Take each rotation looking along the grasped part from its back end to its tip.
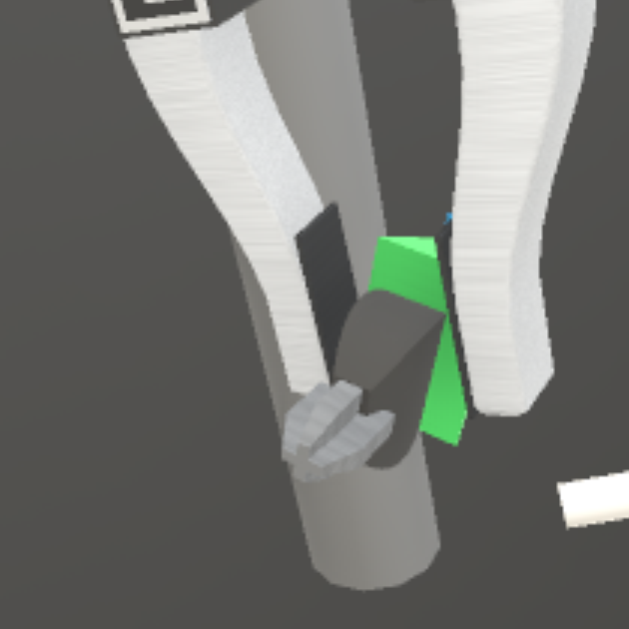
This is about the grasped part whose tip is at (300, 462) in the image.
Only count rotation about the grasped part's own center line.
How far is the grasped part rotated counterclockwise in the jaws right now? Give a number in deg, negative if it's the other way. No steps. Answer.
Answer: +21
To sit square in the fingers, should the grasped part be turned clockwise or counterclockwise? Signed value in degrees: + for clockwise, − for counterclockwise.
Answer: +21
